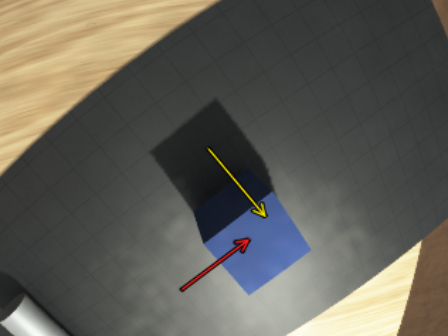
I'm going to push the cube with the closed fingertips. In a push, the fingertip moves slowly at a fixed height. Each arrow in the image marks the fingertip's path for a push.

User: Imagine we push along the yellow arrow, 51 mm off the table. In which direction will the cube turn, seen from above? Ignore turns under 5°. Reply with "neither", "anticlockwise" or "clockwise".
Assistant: clockwise
